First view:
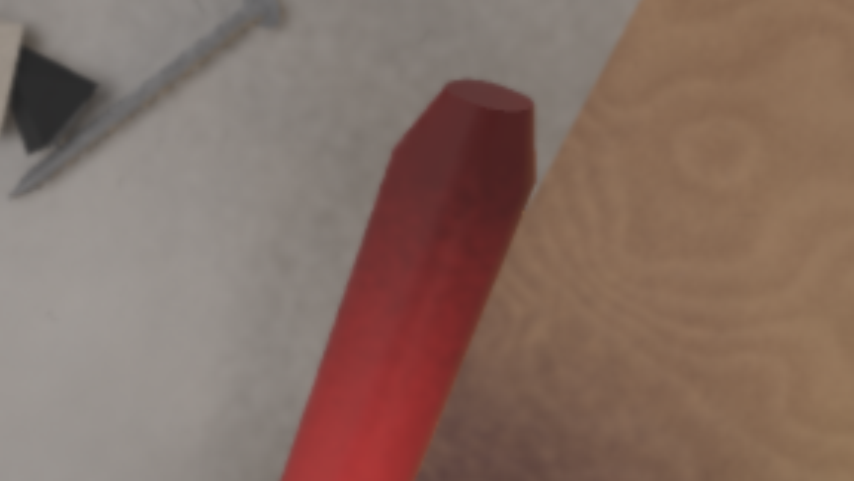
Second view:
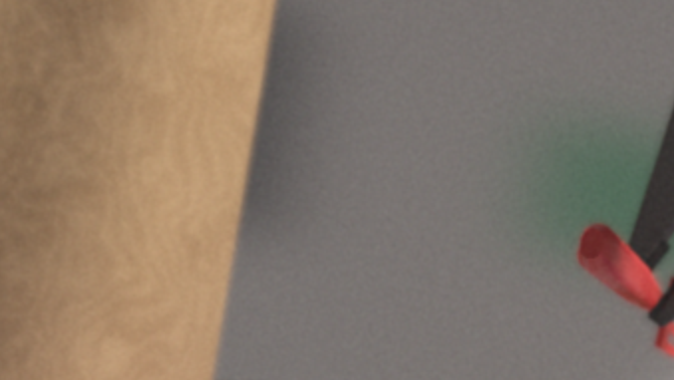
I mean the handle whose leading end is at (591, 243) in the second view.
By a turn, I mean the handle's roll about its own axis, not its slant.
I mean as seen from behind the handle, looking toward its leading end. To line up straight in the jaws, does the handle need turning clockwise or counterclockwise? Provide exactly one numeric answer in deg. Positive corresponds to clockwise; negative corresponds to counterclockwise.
-24.6

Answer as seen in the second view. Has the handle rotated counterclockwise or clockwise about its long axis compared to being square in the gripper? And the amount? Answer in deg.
Counterclockwise, 24.6°
